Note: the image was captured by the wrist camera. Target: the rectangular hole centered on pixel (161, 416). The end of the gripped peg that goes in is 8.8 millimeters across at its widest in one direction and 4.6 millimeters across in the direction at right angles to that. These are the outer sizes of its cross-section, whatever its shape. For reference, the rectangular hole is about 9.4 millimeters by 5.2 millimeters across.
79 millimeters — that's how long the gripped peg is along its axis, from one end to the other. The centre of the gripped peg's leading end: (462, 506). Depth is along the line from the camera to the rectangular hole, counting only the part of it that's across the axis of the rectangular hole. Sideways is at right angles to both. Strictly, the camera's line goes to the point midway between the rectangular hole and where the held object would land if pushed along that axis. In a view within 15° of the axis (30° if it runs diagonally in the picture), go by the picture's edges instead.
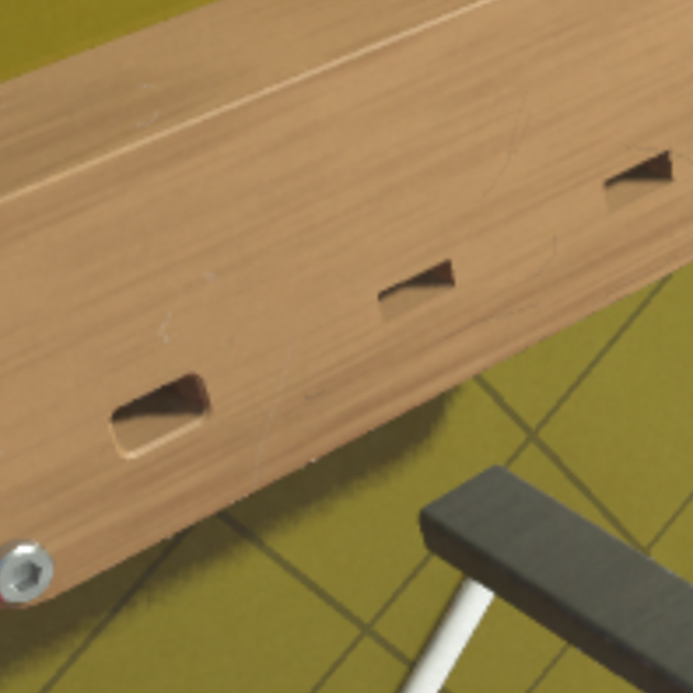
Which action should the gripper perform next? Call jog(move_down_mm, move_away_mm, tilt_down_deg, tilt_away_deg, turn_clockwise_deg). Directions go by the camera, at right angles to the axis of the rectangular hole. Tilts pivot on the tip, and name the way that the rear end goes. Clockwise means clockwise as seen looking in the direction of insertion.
jog(9.1, 11.8, 2, 0, 1)

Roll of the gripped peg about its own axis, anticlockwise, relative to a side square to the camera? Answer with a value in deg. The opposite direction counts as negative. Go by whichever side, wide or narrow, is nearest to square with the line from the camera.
-33.7

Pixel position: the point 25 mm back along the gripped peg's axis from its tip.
(666, 637)

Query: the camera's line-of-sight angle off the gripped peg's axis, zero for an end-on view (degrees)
47.0°

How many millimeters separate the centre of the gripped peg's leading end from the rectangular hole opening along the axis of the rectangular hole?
49.2 mm

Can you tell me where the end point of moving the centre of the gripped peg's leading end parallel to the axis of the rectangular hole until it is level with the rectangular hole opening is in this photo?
(136, 279)

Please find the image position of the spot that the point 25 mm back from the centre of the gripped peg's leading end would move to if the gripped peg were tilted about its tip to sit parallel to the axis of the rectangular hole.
(661, 644)
